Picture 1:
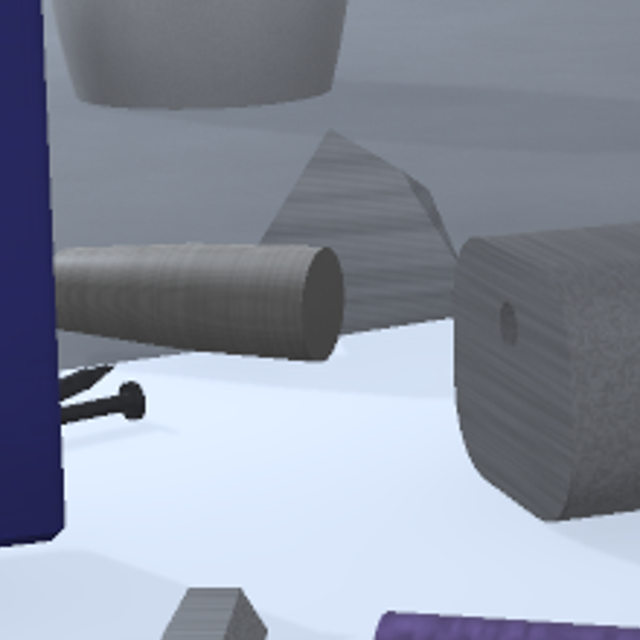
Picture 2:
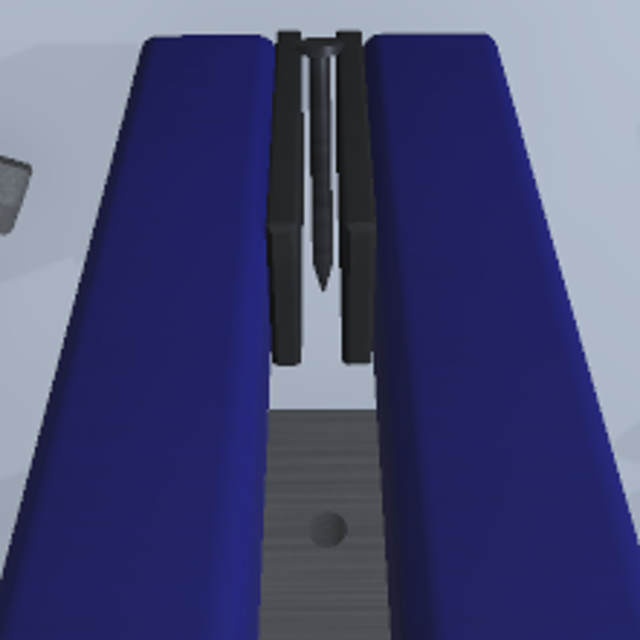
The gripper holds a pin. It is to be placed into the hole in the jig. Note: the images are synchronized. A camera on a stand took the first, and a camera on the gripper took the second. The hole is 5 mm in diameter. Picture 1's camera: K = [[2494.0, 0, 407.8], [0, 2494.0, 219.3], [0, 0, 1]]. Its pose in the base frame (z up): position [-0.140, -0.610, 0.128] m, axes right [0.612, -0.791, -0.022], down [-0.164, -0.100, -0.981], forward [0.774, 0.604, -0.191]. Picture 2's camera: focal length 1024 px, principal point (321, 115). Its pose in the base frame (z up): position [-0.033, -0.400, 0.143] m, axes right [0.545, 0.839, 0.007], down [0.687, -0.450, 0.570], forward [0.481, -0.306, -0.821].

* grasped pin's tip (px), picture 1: (114, 365)
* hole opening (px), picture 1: (508, 325)
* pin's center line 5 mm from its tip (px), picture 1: (68, 386)
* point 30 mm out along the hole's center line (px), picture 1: (230, 355)
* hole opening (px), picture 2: (327, 529)
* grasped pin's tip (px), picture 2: (323, 291)
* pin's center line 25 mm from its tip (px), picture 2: (318, 53)
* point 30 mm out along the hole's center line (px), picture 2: (326, 367)
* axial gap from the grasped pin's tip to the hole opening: 41.8 mm
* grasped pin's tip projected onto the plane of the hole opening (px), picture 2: (325, 530)
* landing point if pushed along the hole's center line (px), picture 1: (509, 323)
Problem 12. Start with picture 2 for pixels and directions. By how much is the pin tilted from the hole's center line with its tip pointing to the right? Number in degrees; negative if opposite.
1
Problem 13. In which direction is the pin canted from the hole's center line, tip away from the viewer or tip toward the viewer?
toward
